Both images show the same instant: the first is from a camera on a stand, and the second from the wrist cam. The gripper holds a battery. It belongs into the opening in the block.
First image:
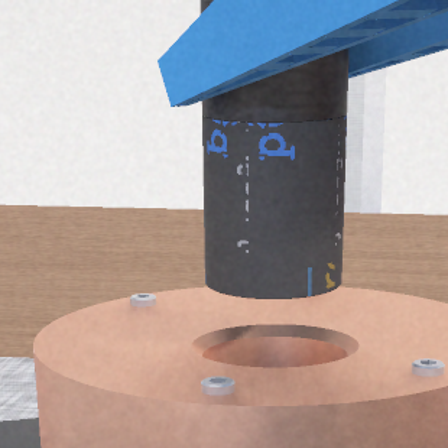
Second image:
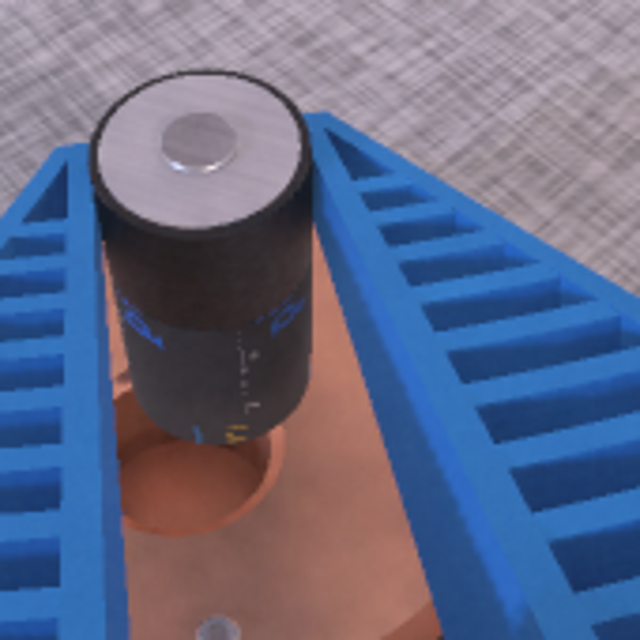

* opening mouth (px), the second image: (178, 443)
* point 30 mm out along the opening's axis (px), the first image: (275, 178)
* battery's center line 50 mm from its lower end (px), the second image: (198, 147)

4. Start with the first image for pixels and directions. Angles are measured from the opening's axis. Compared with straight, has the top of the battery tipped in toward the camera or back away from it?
It has tipped 2 degrees in toward the camera.

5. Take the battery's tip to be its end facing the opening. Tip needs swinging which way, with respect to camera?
Toward the camera.

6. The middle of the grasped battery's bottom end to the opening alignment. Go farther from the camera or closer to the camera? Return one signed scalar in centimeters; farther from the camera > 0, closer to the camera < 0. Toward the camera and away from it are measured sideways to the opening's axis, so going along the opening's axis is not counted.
-0.97
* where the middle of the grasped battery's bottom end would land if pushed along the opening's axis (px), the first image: (273, 331)

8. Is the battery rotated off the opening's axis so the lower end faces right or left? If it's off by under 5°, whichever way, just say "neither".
neither
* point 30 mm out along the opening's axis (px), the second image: (166, 332)
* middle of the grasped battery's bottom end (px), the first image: (273, 283)
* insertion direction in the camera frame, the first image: [0.01, 0.92, 0.39]
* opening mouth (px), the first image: (274, 344)
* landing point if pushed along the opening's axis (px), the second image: (222, 401)
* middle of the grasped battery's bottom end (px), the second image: (220, 368)

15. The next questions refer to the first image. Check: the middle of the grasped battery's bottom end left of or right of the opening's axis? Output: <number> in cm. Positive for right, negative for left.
-0.04
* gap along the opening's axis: 0.94 cm
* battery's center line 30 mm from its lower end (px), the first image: (274, 117)
